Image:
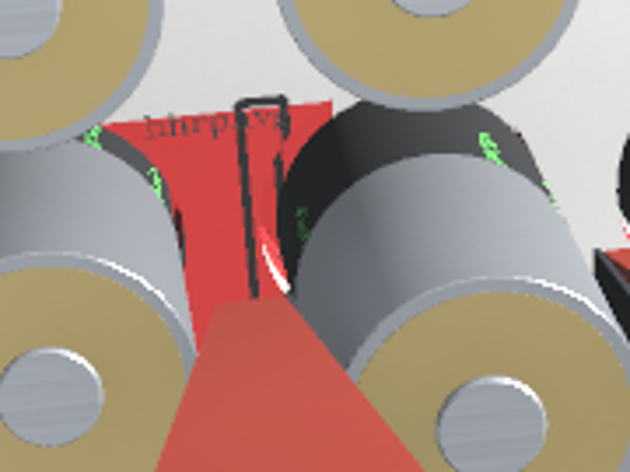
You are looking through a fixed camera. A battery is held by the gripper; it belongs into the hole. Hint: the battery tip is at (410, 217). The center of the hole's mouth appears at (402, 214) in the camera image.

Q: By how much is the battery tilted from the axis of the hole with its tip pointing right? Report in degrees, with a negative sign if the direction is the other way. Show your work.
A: Tip at (410, 217)
50 mm back along its center line: (473, 382)
If it were straight, that would be at (473, 382)
The difference has a component of 0.1 px right
At about 9.41 px/mm, that's 0.1 / 9.41 = 0.0 mm
Its tail end leans asin(0.0 / 50) = 0° that way
Answer: 0
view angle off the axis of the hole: 22°
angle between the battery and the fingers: 5°
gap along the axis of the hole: 1.5 mm
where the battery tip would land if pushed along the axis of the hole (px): (408, 212)
